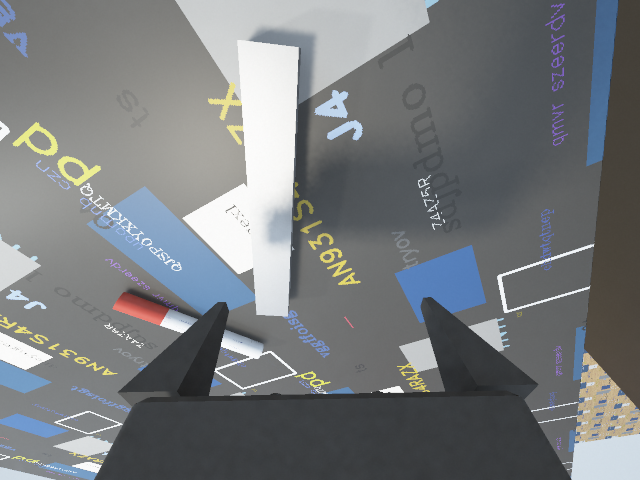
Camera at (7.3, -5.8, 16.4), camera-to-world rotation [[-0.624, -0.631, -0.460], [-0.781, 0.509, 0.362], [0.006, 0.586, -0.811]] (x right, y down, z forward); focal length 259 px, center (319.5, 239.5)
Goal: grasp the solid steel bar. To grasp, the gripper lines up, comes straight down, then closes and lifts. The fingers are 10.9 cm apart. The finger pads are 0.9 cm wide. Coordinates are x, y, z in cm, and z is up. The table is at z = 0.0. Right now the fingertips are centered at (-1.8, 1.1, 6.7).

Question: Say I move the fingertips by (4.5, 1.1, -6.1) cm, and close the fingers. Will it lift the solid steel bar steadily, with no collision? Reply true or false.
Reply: true

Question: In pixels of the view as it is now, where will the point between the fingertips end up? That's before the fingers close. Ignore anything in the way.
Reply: (269, 207)

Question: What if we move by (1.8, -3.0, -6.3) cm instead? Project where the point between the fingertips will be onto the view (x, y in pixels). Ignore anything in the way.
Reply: (340, 200)

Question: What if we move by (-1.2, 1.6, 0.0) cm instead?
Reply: (315, 325)

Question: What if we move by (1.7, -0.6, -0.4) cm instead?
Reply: (313, 276)

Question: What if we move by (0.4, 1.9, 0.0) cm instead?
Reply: (294, 314)

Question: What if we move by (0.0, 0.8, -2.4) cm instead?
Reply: (314, 280)

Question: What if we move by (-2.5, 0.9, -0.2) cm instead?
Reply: (337, 327)

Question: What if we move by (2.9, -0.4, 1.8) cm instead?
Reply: (292, 298)
